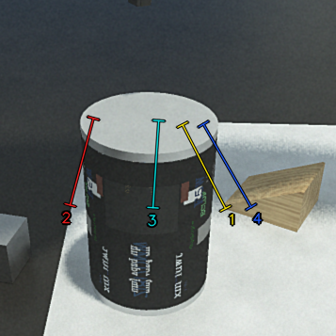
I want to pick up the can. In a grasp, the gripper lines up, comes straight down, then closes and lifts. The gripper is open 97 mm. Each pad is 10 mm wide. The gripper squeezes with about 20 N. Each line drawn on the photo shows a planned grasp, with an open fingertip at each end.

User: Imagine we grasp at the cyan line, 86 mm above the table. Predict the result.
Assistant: It's held firmly, and lifts cleanly.
